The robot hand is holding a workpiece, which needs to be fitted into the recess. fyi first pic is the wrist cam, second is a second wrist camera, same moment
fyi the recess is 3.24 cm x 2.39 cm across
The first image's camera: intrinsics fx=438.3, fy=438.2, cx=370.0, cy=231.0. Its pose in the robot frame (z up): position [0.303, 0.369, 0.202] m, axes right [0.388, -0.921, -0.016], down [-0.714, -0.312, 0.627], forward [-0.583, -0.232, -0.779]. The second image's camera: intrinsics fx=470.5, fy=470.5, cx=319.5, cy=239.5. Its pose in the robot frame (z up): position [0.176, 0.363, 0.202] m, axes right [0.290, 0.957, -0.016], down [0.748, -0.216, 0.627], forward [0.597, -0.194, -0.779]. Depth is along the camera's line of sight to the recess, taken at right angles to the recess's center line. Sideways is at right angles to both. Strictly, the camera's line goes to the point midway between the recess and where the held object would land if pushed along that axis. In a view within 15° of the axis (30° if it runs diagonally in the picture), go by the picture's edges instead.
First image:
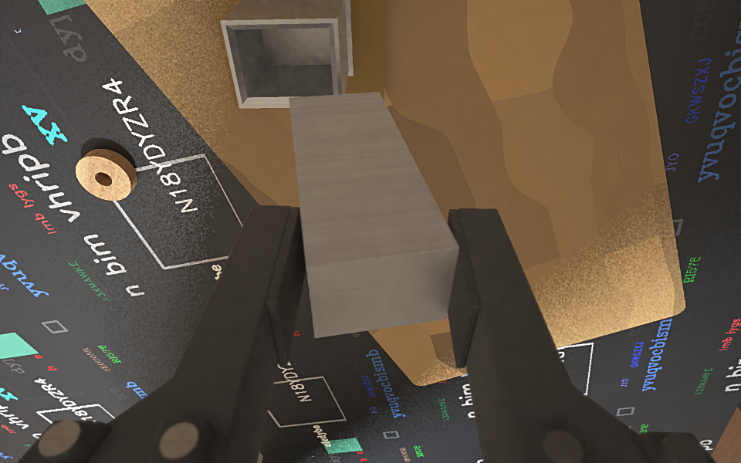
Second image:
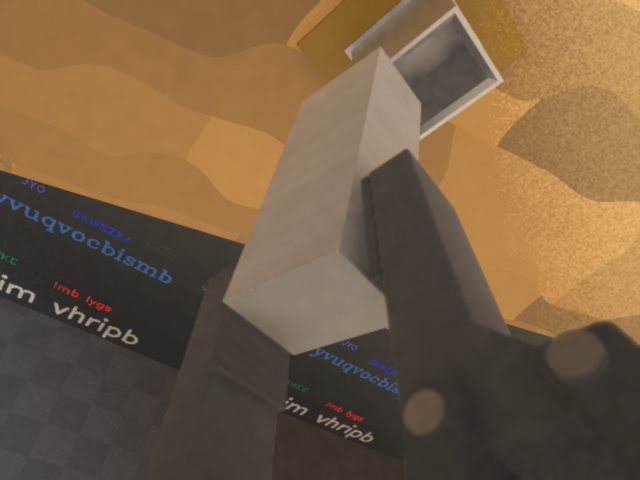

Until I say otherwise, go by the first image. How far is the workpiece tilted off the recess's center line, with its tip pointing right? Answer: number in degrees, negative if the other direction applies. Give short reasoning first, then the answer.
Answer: Tip at [335, 124]
50 mm back along its center line: [359, 208]
If it were straight, that would be at [321, 208]
The difference has a component of 35.6 px right
At about 3.79 px/mm, that's 35.6 / 3.79 = 9.4 mm
Its rear end leans asin(9.4 / 50) = 11° that way, so its tip points left
=> -11
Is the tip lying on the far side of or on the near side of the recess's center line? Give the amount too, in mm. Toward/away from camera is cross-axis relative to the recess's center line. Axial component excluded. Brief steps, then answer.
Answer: The first image: tip at [335, 124], recess at [285, 66]
The second image: tip at [360, 102], recess at [429, 84]
Let g be the gap along the axis, d the offset away from the first image's camera, and s the offset to the right in the first image
s ≈ 22.8 mm
In the first image it looks 8.2 mm out along the axis: 0.36 g + 0.92 d - 0.17 s = 8.2
In the second image it looks -4.9 mm out along the axis: 0.4 g - 0.9 d - 0.19 s = -4.9
Solving: g = 15.0 mm, d = 7.3 mm
=> far side, 7.3 mm
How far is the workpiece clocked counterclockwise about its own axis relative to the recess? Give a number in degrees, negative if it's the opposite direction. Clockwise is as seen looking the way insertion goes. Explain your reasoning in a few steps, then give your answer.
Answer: Across its tip, its midline runs from [292, 128] to [378, 121]
Matched to the recess, that would run from [292, 129] to [378, 120]
So it's rolled about 2° clockwise
=> -2
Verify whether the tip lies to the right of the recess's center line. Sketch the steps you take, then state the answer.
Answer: Tip at [335, 124], recess at [285, 66]
Gap along the axis ≈ 15.1 mm
Pushed straight in, it lands at [339, 107]
Its miss has a component of 63.9 px right
Scale that way ≈ 2.81 px/mm
Offset = 63.9 / 2.81 = 22.7 mm
=> yes
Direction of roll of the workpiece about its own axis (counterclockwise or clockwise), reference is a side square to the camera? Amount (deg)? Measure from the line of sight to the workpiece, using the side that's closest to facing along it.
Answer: clockwise, 12 degrees
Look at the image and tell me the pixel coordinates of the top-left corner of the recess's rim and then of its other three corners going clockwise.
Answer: [232, 31], [327, 29], [333, 98], [246, 99]
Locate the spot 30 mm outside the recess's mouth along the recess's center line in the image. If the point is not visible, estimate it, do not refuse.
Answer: [268, 99]
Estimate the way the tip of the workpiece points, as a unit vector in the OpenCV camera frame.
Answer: [-0.18, -0.63, 0.76]
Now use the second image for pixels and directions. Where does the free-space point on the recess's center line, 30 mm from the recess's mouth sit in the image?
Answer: [446, 122]
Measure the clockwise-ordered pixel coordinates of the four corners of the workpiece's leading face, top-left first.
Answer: [302, 100], [380, 46], [421, 103], [344, 148]
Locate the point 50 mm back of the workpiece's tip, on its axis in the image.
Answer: [336, 206]
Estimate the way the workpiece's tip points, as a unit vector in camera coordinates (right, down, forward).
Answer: [0.17, -0.71, 0.69]
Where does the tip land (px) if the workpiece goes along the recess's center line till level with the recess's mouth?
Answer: [358, 84]
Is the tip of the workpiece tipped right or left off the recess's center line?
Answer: right
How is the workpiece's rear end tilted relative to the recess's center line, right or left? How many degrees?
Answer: left, 11 degrees
